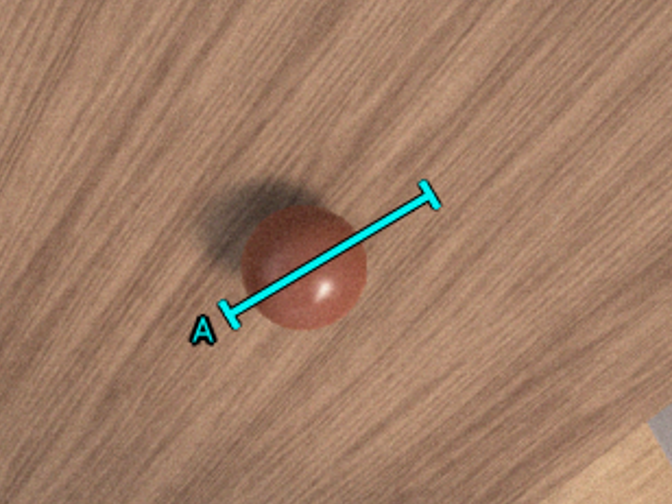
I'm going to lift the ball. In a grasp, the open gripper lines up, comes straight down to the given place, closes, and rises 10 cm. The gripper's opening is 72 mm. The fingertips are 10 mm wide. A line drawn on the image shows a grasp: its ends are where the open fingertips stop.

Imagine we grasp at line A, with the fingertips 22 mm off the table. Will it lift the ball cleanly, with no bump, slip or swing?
Yes
